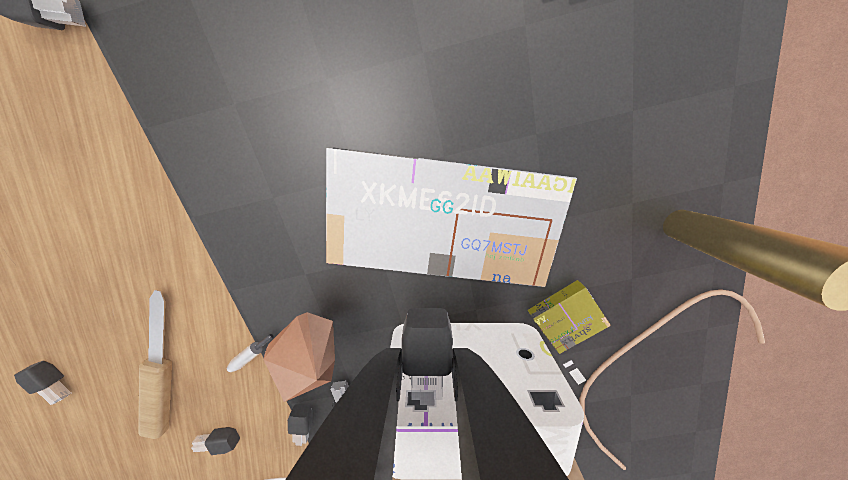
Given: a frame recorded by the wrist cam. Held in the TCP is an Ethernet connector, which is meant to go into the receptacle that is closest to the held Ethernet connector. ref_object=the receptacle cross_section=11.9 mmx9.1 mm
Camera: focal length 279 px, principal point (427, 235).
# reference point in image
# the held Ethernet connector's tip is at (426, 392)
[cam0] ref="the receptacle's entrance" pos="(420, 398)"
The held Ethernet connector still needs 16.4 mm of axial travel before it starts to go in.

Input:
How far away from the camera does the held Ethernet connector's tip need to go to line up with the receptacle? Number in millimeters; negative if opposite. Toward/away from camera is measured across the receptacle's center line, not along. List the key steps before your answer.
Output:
Tip at (426, 392), receptacle at (420, 398)
Gap along the axis ≈ 16.4 mm
Pushed straight in, it lands at (426, 423)
Its miss has a component of 25.2 px closer to the camera
Scale that way ≈ 2.15 px/mm
Offset = 25.2 / 2.15 = 11.7 mm
Answer: 11.7
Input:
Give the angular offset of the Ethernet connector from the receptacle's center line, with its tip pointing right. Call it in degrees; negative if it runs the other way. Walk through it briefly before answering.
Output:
Tip at (426, 392)
30 mm back along its center line: (427, 328)
If it were straight, that would be at (426, 328)
The difference has a component of 0.3 px right
At about 2.84 px/mm, that's 0.3 / 2.84 = 0.1 mm
Its rear end leans asin(0.1 / 30) = 0° that way
Answer: 0
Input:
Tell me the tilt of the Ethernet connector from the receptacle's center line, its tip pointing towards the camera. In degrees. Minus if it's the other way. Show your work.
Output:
If it were straight, the Ethernet connector would be seen about 42° from end-on
It's seen about 42° from end-on
Its rear end leans 42 - 42 = 0°
Answer: 0
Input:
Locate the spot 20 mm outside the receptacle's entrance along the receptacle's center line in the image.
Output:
(420, 362)
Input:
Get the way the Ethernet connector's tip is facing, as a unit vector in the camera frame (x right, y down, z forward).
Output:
[0.00, 0.95, 0.33]
